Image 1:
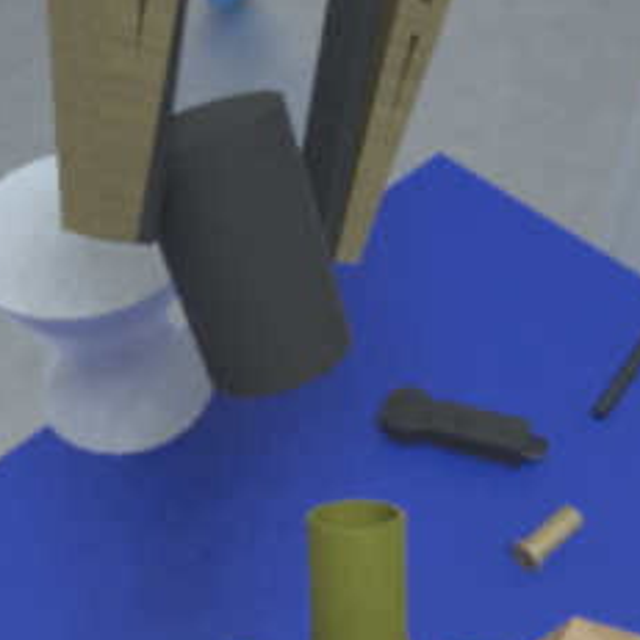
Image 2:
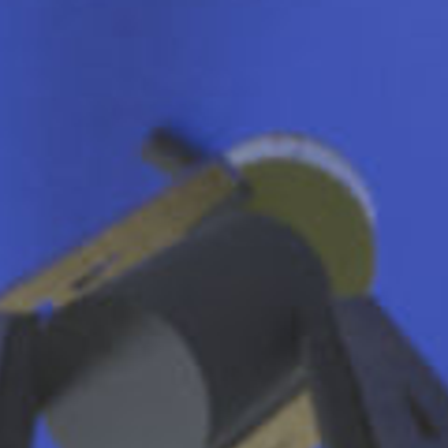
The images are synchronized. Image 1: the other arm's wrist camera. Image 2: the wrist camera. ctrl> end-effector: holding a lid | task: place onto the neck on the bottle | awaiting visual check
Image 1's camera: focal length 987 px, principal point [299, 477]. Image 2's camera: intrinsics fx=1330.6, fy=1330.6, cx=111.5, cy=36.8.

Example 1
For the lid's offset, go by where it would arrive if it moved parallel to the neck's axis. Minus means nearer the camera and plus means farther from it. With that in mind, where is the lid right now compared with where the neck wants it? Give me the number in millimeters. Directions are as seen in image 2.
-9.5 mm
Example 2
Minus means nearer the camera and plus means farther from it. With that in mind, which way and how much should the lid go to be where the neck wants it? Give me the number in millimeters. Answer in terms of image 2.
+9.5 mm
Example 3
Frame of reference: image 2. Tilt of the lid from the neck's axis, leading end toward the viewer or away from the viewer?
Toward
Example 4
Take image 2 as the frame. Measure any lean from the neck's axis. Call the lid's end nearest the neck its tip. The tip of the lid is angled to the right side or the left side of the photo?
It is angled to the right side.
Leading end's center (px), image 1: [281, 359]
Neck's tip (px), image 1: [355, 514]
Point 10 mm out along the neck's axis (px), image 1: [353, 419]
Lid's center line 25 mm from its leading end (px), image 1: [203, 123]
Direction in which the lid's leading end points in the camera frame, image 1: [0.28, 0.80, 0.53]
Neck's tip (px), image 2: [267, 337]
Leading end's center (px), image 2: [256, 293]
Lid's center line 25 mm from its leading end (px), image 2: [117, 393]
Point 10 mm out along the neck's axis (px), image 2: [262, 373]
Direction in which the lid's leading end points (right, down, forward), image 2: [0.51, -0.14, 0.85]
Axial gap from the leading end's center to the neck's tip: 15.3 mm
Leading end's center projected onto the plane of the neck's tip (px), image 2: [264, 247]
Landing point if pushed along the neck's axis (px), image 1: [287, 497]
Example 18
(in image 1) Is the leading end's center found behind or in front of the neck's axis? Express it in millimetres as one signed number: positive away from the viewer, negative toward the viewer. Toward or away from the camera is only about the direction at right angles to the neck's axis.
6.5
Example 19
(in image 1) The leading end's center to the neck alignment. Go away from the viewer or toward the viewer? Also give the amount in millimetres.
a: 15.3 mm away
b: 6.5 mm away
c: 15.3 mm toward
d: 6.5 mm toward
d
